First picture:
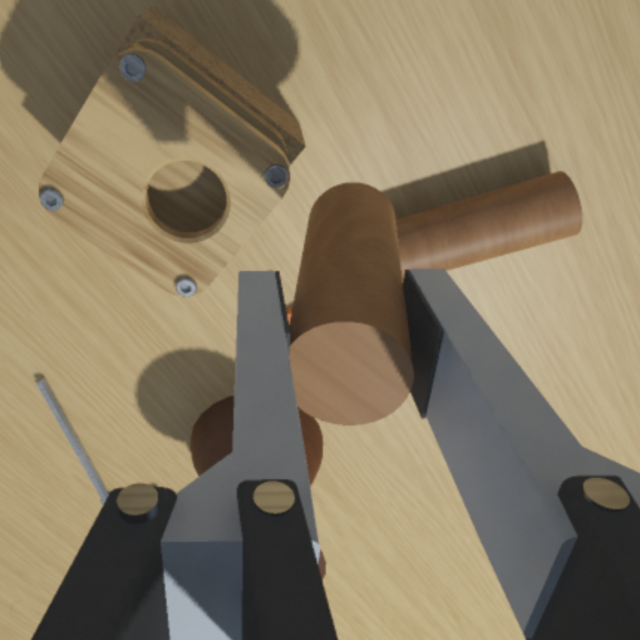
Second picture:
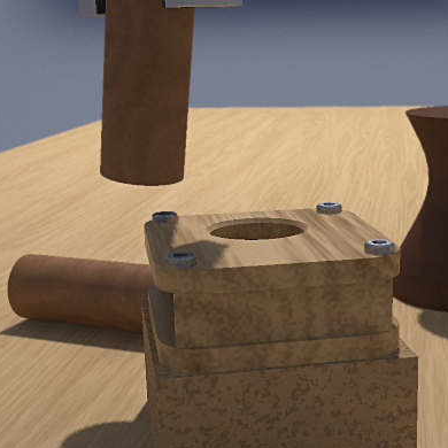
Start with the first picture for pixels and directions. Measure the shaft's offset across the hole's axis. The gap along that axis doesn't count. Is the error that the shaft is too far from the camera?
Yes
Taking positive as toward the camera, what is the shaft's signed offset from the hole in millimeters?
-5.8 mm
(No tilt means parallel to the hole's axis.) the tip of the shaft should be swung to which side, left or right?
left
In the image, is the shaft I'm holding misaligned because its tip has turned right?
Yes
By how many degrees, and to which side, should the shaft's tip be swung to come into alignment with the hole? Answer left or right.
9 degrees, left
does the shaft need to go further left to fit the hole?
yes
